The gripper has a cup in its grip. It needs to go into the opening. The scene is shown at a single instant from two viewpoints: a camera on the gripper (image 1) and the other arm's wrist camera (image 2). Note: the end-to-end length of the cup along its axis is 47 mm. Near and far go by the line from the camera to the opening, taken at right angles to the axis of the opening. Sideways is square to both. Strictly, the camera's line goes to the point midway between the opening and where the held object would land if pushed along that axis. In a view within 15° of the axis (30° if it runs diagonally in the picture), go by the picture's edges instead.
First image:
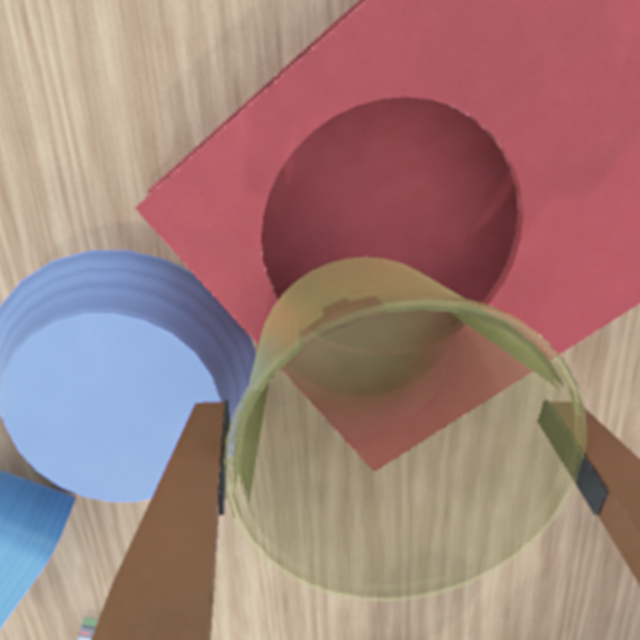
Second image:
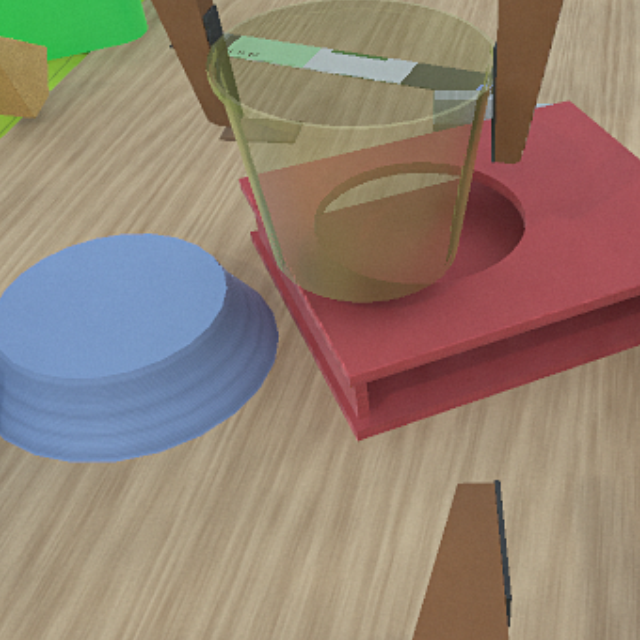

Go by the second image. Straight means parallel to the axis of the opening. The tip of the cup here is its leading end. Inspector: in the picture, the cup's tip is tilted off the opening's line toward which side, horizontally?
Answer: Left

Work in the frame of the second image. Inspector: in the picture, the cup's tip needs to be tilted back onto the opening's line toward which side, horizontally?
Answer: Right

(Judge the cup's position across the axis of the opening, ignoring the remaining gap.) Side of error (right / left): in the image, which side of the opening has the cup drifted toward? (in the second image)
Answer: Left

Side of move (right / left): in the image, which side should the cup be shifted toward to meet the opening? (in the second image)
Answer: Right

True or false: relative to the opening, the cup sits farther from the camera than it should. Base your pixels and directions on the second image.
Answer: False

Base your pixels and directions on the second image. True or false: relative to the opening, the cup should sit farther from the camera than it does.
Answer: True

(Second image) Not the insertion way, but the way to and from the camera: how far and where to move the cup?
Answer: 21.9 mm farther from the camera
